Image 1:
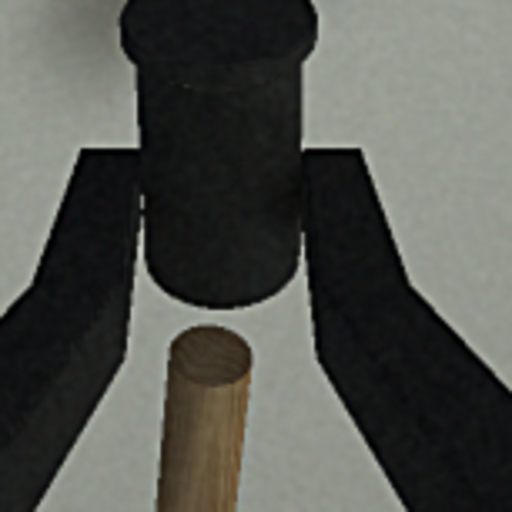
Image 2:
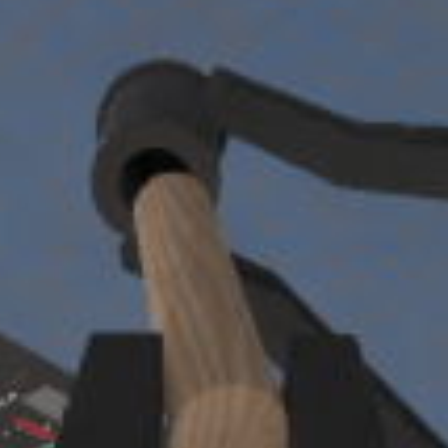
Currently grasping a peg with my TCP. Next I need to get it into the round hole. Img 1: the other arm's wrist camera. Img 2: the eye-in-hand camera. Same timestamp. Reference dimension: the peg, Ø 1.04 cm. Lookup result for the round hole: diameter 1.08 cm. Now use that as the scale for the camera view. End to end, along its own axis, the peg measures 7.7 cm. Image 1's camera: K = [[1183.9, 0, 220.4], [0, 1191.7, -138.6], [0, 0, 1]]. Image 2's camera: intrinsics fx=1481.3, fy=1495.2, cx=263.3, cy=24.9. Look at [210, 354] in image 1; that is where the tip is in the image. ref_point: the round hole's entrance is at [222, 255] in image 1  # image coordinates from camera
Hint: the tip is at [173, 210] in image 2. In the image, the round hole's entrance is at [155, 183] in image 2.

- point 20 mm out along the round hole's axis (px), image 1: [224, 380]
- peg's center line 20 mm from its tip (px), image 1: [198, 479]
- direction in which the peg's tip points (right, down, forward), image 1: [0.08, -0.94, -0.33]
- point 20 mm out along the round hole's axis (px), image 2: [149, 229]
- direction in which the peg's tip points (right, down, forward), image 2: [-0.12, -0.13, 0.98]
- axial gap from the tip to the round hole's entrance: 0.013 m
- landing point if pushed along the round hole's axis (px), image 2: [175, 181]
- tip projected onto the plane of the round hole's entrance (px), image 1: [208, 269]

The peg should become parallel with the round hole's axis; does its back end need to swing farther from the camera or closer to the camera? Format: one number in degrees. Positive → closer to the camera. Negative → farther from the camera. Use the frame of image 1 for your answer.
-3

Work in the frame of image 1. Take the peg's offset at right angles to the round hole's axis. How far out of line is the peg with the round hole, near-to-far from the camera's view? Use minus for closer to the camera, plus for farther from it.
-2 mm

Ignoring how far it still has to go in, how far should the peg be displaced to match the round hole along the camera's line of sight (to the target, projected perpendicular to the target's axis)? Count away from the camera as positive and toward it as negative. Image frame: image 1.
+2 mm

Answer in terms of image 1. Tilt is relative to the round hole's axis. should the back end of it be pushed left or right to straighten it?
right

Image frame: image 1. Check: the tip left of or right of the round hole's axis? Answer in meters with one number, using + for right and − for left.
-0.002

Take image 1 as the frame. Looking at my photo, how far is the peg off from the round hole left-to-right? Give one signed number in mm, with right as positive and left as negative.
-2 mm

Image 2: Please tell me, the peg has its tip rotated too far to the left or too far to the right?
Too far to the left.
